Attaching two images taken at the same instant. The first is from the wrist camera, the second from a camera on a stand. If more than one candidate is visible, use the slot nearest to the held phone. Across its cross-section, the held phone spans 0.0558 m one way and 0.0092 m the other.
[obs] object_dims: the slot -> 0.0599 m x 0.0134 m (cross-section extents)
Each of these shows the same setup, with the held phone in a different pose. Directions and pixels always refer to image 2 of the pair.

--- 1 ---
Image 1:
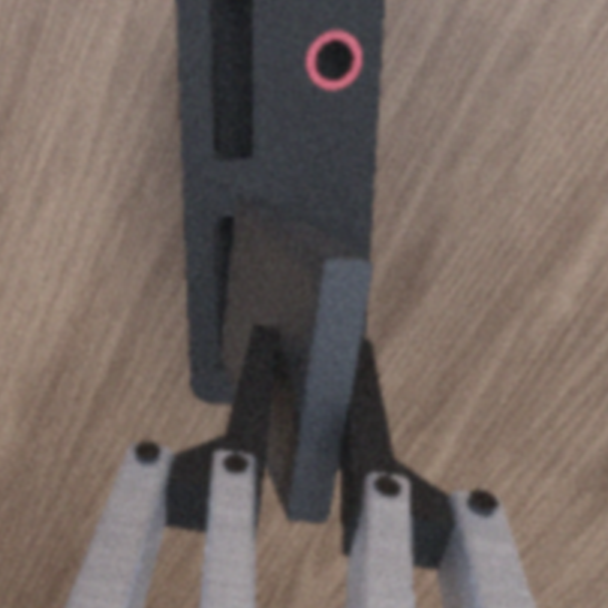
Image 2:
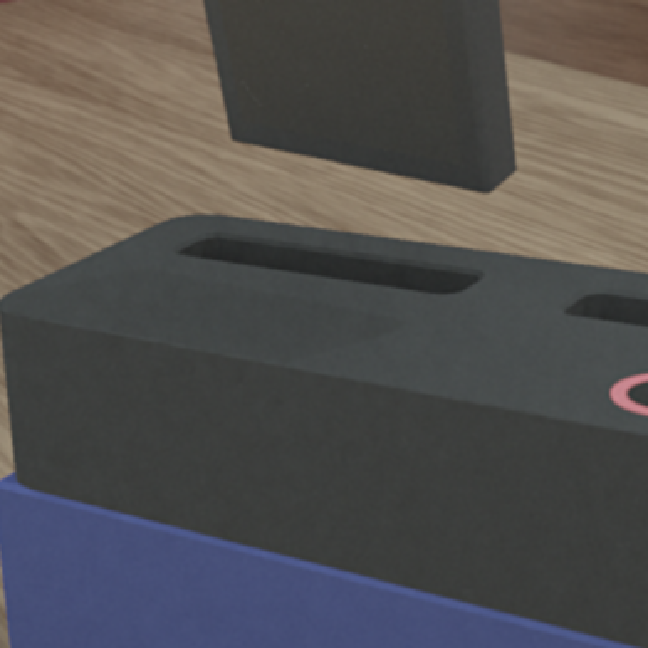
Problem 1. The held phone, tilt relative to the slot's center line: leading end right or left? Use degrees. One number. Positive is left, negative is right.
-6.9
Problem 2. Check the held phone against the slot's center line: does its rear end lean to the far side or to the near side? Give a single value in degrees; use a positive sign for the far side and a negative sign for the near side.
-13.1
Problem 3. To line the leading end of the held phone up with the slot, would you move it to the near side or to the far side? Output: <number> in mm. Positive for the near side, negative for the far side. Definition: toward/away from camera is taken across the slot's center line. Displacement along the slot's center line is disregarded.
-10
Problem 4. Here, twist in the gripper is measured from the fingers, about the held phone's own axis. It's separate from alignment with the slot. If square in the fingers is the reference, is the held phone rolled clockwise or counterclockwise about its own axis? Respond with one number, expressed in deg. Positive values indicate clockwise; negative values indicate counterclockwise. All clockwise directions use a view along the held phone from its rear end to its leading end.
-0.2
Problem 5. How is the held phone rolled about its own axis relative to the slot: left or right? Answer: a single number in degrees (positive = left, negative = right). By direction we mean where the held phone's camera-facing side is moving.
6.9
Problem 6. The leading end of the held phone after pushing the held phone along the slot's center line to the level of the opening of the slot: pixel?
(369, 278)
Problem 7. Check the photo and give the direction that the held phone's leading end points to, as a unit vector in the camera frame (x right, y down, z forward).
[0.22, 0.80, 0.56]
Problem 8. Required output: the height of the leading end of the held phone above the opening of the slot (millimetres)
22

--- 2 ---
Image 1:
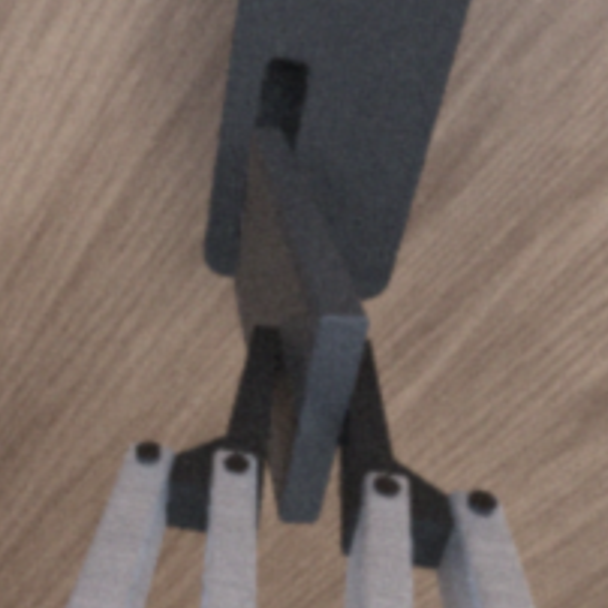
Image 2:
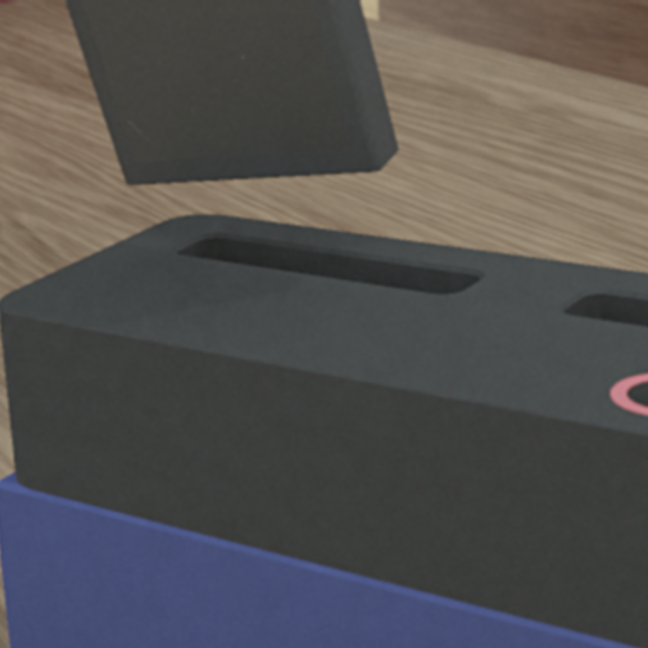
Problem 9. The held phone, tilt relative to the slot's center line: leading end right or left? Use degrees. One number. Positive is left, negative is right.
-13.0
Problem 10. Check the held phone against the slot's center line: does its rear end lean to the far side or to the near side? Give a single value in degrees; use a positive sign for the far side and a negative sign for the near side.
-6.7
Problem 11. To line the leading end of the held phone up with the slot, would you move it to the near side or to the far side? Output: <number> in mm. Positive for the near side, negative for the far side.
9
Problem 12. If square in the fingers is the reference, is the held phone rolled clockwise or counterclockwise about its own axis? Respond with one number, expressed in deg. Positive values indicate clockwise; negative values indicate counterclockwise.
0.9
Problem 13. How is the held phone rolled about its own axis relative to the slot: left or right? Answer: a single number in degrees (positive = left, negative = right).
-3.4
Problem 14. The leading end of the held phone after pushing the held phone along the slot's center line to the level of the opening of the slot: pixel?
(261, 249)
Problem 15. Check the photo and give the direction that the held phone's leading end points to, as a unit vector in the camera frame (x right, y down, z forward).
[0.31, 0.84, 0.45]
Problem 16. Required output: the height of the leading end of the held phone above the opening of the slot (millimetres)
16
